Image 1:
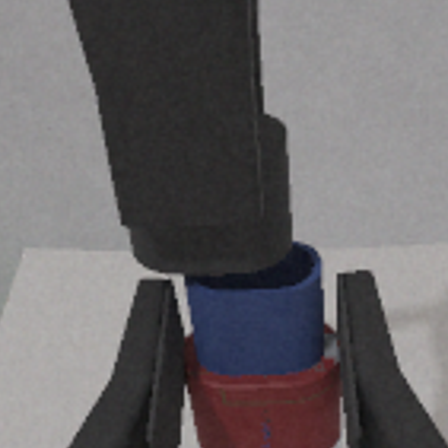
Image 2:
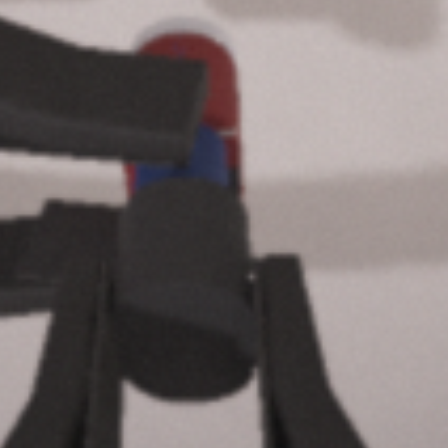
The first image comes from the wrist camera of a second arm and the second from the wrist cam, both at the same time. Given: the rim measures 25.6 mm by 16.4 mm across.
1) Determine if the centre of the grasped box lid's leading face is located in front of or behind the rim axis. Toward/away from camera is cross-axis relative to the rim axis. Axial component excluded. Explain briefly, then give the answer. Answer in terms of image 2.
Image 2: leading end at [187, 242], rim at [181, 252]
Image 1: leading end at [212, 242], rim at [252, 265]
Let g be the gap along the axis, d the offset away from image 2's camera, and s the offset to the right in image 2
s ≈ 0.9 mm
In image 2 it looks -1.6 mm out along the axis: 0.72 g + 0.69 d = -1.6
In image 1 it looks -6.9 mm across the axis (right is positive): 0.99 d + 0.16 s = -6.9
Solving: g = 4.6 mm, d = -7.1 mm
=> in front
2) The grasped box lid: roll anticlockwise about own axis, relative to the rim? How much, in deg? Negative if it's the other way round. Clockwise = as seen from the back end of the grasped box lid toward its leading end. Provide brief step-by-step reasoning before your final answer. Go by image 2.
Across its leading end, its midline runs from [125, 244] to [250, 240]
Matched to the rim, that would run from [125, 244] to [250, 240]
So it's rolled about 0°
=> 0
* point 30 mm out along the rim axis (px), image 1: [239, 117]
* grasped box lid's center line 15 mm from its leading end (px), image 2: [186, 312]
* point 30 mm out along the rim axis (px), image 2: [180, 395]
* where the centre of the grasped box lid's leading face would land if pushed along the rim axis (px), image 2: [187, 223]
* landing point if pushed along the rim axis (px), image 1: [214, 262]
